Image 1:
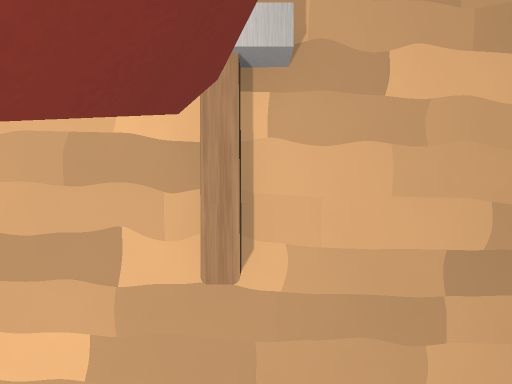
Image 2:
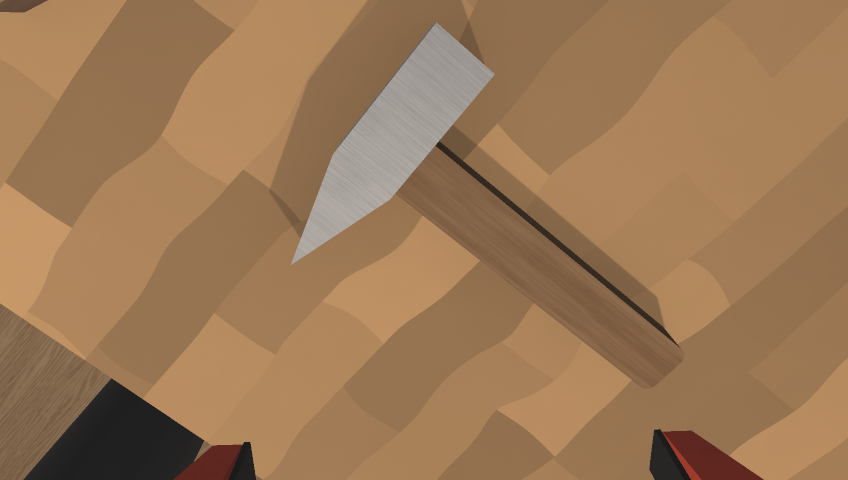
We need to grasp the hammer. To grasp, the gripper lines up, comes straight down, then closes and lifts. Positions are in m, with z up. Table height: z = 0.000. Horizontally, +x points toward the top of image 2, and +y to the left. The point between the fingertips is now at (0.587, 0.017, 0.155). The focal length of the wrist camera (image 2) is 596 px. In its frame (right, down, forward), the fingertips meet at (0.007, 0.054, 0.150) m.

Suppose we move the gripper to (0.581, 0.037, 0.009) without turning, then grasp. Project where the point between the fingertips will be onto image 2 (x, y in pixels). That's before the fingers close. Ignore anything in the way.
(395, 261)

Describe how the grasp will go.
A finger hits the hammer on the way in.
